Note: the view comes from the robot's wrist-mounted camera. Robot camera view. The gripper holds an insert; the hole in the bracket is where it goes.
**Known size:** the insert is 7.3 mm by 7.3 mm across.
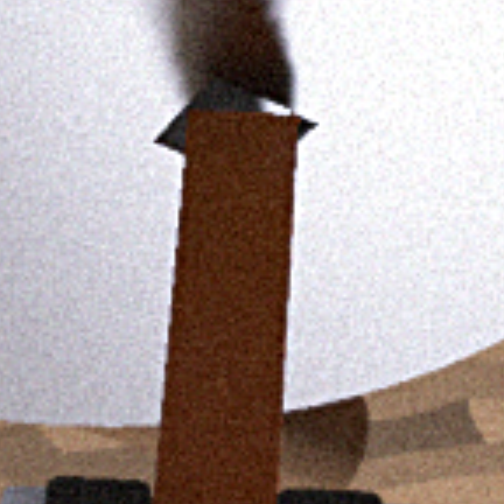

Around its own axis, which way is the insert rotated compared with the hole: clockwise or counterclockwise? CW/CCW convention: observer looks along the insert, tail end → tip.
Counterclockwise

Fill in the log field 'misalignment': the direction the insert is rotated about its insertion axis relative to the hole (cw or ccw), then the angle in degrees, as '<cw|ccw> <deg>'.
ccw 31

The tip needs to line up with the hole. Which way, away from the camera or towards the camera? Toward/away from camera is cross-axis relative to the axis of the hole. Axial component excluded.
Away
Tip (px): [244, 141]
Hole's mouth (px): [234, 132]
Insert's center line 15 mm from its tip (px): [230, 330]
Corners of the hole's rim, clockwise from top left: [214, 80], [313, 124], [253, 181], [157, 141]
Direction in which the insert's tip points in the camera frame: [0.06, -0.90, 0.43]
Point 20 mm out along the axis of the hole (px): [215, 384]
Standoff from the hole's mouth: 2 mm
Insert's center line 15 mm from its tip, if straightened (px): [230, 330]
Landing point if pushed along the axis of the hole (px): [245, 120]
